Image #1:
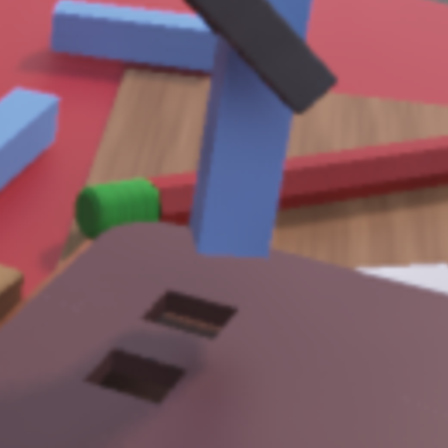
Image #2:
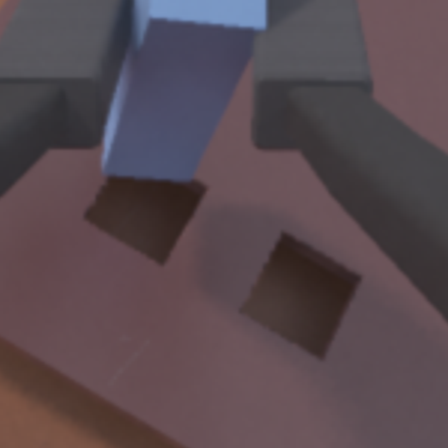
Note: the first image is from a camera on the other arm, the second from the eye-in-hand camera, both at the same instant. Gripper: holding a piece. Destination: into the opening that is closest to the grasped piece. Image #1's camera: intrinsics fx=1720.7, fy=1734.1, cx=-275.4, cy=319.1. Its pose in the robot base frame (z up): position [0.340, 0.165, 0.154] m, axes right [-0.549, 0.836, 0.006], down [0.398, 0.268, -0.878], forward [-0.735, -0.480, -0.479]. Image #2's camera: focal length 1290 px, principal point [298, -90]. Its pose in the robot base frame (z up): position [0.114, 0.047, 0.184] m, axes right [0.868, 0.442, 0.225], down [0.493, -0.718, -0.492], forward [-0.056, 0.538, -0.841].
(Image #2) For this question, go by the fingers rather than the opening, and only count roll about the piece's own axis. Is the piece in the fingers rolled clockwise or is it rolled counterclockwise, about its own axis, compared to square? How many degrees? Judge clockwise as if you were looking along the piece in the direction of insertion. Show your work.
Across its tip, its midline runs from [105, 131] to [192, 139]
Square in the fingers, that would run from [105, 132] to [192, 138]
So it's rolled about 1° clockwise
Final answer: Clockwise, 1°

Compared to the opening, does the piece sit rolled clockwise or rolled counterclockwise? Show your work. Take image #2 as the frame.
Across its tip, its midline runs from [105, 131] to [192, 139]
Matched to the opening, that would run from [111, 113] to [187, 157]
So it's rolled about 27° counterclockwise
Final answer: Counterclockwise

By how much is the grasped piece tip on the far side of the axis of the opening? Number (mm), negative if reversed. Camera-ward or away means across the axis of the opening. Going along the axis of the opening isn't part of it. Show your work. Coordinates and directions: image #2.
Image #2: tip at [149, 135], opening at [146, 202]
Image #1: tip at [227, 240], opening at [189, 313]
Let g be the gap along the axis, d the offset away from image #2's camera, and s the offset to the right in image #2
s ≈ -2.7 mm
In image #2 it looks 7.1 mm out along the axis: 0.32 g + 0.95 d + 0.02 s = 7.1
In image #1 it looks 11.6 mm out along the axis: 0.89 g - 0.05 d - 0.46 s = 11.6
Solving: g = 11.8 mm, d = 3.5 mm
Final answer: 3.5
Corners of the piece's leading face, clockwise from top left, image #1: [189, 224], [257, 228], [268, 258], [197, 253]
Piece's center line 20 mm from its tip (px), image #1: [248, 115]
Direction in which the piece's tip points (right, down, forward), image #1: [-0.01, 0.88, 0.48]
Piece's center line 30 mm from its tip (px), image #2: [188, 29]
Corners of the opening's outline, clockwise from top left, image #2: [130, 141], [208, 187], [163, 266], [82, 218]
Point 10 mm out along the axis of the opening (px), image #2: [157, 176]
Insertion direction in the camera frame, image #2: [-0.22, 0.49, 0.84]
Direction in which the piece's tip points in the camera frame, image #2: [-0.22, 0.49, 0.84]
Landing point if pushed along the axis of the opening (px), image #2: [137, 168]
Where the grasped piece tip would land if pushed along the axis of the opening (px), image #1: [216, 310]
